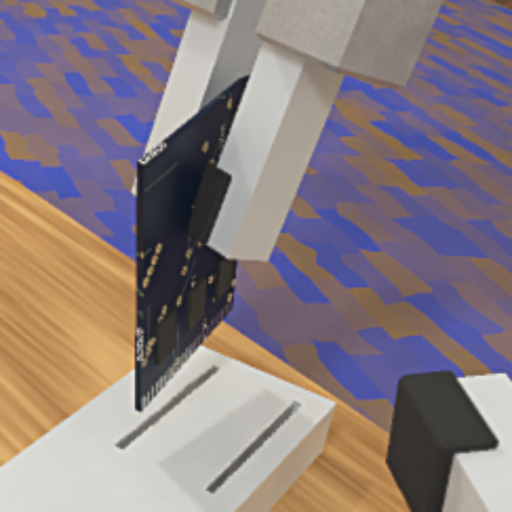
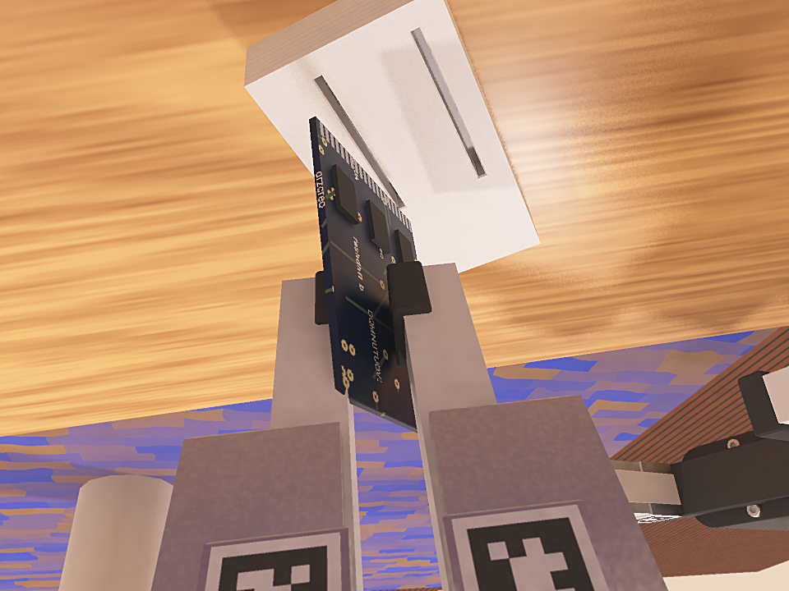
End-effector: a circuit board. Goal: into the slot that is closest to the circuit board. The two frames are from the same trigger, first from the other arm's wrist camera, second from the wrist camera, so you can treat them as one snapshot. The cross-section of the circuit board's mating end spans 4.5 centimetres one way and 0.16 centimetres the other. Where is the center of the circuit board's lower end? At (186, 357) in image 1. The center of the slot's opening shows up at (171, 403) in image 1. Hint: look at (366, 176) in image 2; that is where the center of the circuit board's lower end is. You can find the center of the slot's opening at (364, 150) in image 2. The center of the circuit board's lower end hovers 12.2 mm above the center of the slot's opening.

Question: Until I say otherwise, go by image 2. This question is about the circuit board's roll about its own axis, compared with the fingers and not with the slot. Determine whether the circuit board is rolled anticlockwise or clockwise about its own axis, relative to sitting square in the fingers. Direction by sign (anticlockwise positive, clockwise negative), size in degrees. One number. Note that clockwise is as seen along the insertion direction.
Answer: 26
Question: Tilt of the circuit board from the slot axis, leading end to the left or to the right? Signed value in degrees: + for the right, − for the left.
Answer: -1
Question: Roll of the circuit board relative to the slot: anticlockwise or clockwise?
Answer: Anticlockwise
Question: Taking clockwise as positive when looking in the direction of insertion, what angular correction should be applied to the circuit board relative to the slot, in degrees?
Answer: 3°
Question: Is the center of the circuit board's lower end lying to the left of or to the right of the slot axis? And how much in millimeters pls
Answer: Left, 0.4 mm
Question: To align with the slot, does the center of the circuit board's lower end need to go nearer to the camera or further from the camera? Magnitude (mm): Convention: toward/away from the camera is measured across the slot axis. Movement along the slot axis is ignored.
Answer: Further, 2.6 mm
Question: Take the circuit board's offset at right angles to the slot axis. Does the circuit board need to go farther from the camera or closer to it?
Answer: Farther from the camera, by 2.6 mm.
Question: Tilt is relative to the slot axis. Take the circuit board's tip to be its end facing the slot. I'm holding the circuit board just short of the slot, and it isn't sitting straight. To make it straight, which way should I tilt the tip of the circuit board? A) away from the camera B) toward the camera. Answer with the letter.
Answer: A
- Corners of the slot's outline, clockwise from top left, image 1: (115, 444), (214, 364), (221, 367), (122, 448)
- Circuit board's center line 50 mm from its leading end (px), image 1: (197, 156)
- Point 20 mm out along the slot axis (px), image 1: (184, 331)
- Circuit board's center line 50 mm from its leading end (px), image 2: (396, 380)
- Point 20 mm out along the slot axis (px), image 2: (371, 208)
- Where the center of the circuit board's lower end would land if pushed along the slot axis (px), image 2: (362, 142)
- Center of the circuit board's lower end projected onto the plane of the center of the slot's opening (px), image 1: (178, 400)
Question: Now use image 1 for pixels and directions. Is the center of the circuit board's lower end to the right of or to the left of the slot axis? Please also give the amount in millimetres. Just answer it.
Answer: Right, 1.6 mm
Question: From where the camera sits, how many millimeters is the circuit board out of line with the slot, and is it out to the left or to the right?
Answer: 1.6 mm, to the right
